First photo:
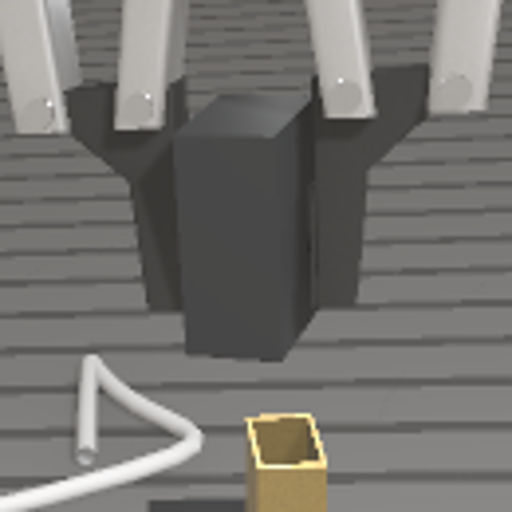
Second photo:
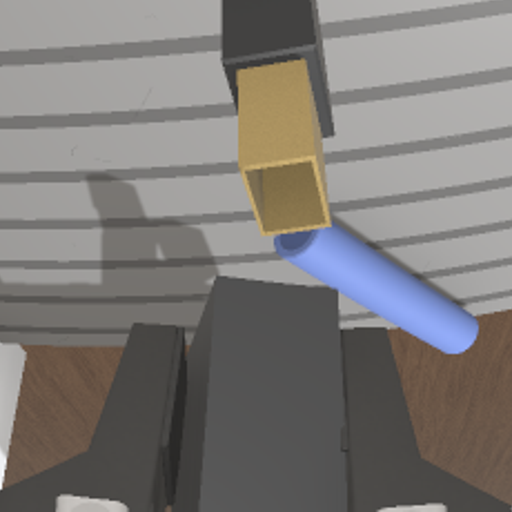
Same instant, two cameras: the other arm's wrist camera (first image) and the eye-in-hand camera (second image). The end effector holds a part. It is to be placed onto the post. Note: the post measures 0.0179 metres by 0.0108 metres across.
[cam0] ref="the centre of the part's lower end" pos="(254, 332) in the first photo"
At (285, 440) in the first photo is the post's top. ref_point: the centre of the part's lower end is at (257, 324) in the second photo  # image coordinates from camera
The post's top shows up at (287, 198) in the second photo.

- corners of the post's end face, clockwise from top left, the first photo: (245, 417), (310, 413), (327, 465), (258, 469)
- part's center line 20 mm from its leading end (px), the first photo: (249, 210)
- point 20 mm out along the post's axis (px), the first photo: (285, 328)
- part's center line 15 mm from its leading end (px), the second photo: (254, 424)
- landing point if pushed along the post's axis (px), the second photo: (255, 207)
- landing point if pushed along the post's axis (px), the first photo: (255, 445)
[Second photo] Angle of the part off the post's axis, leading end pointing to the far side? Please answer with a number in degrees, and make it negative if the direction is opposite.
2
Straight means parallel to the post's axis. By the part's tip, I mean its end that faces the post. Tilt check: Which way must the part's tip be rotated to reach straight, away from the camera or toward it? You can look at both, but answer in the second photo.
The tip must be rotated 2° toward the camera.
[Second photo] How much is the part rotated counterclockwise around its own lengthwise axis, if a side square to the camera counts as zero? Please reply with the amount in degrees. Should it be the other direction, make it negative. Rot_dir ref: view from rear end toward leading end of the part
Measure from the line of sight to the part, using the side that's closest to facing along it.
-12
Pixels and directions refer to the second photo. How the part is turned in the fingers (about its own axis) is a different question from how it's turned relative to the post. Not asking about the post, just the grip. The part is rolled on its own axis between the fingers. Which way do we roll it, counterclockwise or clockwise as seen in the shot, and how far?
Counterclockwise, 12°
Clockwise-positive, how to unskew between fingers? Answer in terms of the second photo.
-12°
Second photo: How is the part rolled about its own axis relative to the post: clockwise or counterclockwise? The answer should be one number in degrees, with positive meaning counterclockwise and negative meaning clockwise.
-23
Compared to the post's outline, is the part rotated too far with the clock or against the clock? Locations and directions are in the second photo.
with
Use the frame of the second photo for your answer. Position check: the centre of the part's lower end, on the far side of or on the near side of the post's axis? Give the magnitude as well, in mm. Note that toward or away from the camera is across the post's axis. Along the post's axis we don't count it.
1.8 mm to the far side
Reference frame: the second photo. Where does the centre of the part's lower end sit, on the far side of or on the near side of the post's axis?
far side
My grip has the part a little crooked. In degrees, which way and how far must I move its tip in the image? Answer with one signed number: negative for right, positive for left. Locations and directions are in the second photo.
2°
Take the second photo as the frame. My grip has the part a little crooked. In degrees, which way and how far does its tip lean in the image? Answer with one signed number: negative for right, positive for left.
-2°
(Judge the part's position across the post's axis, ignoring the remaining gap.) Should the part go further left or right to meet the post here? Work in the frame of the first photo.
right
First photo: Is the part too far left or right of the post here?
left
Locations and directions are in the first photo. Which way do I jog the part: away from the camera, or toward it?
away
